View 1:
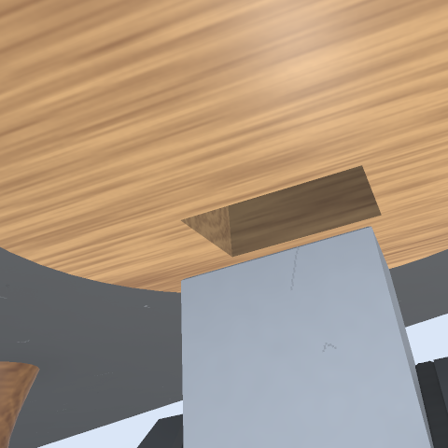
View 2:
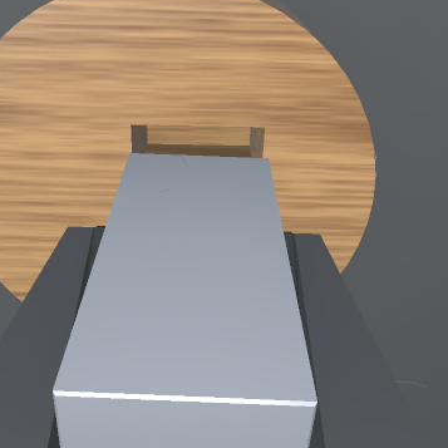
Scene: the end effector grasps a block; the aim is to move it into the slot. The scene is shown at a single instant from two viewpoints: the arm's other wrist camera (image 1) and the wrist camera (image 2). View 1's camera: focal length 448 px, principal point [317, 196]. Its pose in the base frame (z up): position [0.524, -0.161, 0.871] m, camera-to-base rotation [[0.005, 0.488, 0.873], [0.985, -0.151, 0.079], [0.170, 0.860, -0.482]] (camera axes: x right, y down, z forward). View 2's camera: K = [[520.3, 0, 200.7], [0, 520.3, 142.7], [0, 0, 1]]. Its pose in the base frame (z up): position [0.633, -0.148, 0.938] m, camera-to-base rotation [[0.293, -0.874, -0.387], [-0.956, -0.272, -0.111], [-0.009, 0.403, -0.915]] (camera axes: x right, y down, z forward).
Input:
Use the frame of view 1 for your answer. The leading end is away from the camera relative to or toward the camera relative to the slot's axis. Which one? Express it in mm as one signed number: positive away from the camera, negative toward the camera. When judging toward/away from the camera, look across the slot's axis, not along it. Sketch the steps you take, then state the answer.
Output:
View 1: leading end at [292, 272], slot at [288, 217]
View 2: leading end at [197, 191], slot at [197, 163]
Let g be the gap along the axis, d the offset away from view 1's camera, and s the offset to the right in view 1
s ≈ -0.6 mm
In view 1 it looks 7.8 mm out along the axis: 0.89 g + 0.45 d = 7.8
In view 2 it looks 5.3 mm out along the axis: 0.44 g - 0.87 d - 0.23 s = 5.3
Solving: g = 9.4 mm, d = -1.2 mm
Answer: -1.2
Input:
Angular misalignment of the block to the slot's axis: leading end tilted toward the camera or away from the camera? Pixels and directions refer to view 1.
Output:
Away
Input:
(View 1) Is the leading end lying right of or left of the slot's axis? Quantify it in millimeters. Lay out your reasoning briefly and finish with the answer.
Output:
Leading end at [292, 272], slot at [288, 217]
Gap along the axis ≈ 9.4 mm
Pushed straight in, it lands at [283, 214]
Its miss has a component of 4.1 px left
Scale that way ≈ 6.49 px/mm
Offset = 4.1 / 6.49 = 0.6 mm
Answer: Left, 0.6 mm
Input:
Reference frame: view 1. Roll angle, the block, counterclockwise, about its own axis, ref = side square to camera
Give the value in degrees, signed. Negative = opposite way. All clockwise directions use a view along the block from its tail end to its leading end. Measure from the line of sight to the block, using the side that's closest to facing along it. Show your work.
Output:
Across its leading end, its midline runs from [209, 295] to [380, 248]
Square to the camera, that would run from [200, 287] to [381, 257]
So it's rolled about 15° counterclockwise
Answer: 15
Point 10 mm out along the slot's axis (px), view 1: [297, 278]
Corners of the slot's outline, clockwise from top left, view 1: [180, 220], [362, 165], [381, 215], [232, 257]
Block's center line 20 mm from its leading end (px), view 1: [316, 426]
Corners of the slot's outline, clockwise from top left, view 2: [130, 124], [264, 127], [259, 200], [133, 198]
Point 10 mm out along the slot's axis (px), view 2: [196, 186]
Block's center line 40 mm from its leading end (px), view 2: [188, 357]
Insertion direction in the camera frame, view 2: [0.01, -0.40, 0.92]
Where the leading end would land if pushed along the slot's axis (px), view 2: [198, 169]
